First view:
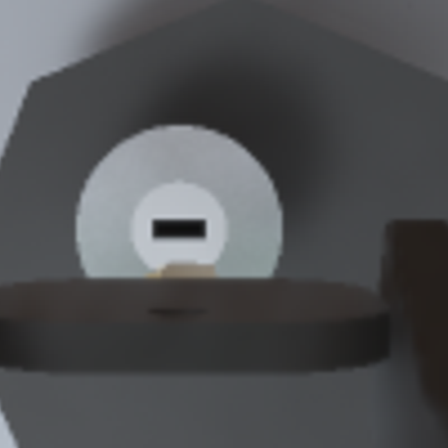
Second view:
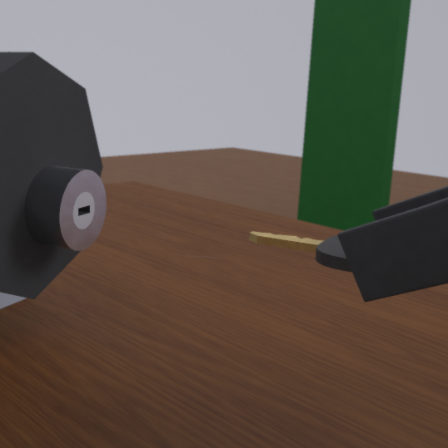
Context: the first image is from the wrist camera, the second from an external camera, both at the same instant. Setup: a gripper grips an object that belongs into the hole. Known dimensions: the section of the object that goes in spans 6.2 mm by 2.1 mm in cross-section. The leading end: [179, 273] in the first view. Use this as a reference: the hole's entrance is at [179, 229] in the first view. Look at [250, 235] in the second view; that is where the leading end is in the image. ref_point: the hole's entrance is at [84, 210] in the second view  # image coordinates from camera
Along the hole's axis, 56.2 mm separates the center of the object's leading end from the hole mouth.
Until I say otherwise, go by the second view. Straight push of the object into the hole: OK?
Yes. It's lined up and straight, so slide it straight in.

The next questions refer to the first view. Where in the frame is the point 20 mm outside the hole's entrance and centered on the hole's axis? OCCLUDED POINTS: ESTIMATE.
[179, 242]

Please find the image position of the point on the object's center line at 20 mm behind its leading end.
[179, 298]

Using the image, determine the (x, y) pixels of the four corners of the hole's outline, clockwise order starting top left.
[153, 219], [205, 219], [205, 239], [153, 239]

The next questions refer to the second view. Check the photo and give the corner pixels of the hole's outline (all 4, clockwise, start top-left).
[78, 208], [89, 205], [89, 212], [78, 216]

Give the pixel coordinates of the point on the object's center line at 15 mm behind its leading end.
[305, 244]

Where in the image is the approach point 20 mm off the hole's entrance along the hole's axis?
[137, 218]

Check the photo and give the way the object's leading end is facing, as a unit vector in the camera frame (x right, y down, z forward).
[-0.81, -0.14, 0.58]

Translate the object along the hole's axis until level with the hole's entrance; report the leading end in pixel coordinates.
[84, 210]

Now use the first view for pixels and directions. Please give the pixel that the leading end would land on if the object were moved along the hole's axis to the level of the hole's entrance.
[179, 230]

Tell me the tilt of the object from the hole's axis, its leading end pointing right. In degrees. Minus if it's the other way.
0
